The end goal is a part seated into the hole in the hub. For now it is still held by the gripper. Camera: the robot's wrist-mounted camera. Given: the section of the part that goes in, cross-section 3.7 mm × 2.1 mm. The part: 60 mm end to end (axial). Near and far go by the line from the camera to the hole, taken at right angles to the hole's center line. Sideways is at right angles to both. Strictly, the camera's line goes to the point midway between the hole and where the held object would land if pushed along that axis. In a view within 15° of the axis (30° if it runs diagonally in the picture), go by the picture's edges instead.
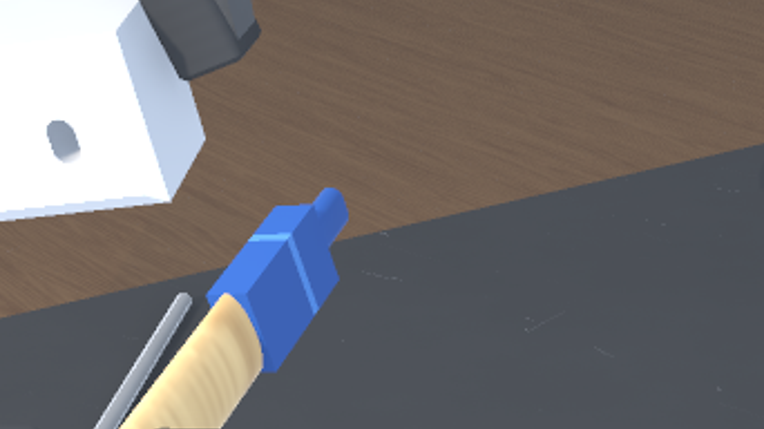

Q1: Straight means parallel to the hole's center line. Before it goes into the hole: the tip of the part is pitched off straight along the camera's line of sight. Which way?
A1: Toward the lens

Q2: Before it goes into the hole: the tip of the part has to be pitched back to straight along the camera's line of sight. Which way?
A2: Away from the lens

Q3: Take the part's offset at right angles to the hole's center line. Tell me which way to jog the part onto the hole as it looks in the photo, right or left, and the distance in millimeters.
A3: Left, 22.8 millimeters

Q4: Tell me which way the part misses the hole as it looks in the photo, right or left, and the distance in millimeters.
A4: Right, 22.8 millimeters

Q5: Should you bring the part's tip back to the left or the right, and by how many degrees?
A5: The left, 7.7°

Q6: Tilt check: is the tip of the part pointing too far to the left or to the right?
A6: right

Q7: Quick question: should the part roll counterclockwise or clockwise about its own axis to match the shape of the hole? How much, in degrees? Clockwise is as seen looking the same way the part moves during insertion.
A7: 2.9 degrees clockwise

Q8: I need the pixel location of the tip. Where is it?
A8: [335, 205]

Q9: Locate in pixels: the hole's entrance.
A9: [63, 142]

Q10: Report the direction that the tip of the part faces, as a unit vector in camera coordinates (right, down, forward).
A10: [0.24, -0.64, 0.73]

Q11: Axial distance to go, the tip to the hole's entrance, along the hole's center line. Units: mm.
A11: 5.1 mm

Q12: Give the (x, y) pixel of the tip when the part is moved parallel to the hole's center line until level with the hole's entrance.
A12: [345, 180]
